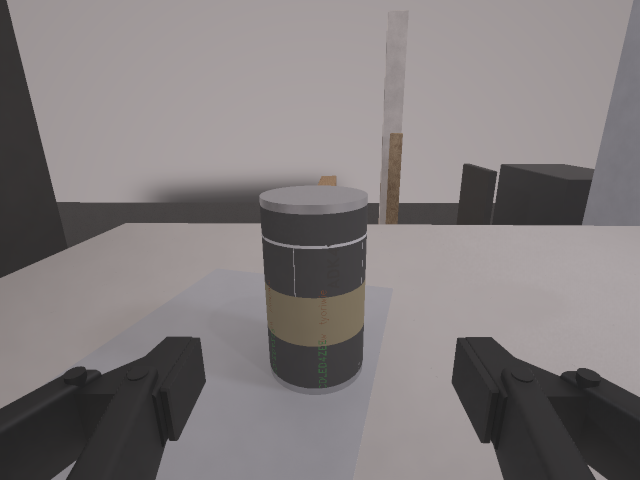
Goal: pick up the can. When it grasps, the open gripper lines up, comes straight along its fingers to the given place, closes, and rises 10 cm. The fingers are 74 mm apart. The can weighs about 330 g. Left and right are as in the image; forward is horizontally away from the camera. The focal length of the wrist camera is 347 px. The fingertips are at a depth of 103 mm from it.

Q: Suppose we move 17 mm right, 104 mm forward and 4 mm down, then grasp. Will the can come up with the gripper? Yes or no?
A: No

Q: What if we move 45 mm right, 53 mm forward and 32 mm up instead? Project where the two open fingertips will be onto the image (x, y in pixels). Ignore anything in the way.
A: (344, 211) and (524, 210)

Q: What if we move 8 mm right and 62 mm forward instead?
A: (263, 275) and (422, 275)
